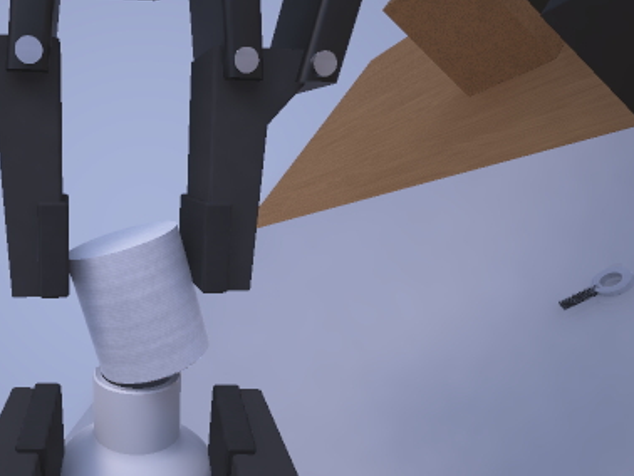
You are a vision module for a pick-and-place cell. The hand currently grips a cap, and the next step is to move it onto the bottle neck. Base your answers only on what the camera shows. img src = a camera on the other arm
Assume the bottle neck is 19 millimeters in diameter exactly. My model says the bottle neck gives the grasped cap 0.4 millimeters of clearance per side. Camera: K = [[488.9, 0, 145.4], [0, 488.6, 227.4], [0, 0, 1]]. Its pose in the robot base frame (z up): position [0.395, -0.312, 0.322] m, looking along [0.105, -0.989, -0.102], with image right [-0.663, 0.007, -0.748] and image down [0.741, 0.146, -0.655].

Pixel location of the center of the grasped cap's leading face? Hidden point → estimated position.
[155, 354]
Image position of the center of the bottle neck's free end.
[137, 371]
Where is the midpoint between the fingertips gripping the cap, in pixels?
[130, 281]
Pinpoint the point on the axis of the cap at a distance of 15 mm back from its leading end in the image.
[136, 290]
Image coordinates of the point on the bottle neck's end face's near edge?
[136, 392]
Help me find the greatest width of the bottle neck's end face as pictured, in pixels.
88
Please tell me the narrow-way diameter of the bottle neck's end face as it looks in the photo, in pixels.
38
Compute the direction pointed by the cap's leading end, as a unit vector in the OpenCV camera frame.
[0.28, 0.95, 0.16]
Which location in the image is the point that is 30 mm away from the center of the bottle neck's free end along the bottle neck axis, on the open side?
[139, 235]
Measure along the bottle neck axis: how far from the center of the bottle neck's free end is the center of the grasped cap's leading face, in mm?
3.7 mm
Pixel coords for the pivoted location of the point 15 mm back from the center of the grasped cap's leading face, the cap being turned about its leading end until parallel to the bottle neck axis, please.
[156, 287]
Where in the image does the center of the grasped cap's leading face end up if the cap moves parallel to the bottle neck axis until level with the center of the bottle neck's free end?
[155, 370]
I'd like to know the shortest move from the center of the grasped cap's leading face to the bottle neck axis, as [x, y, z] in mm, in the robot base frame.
[2.5, 0.6, 3.0]
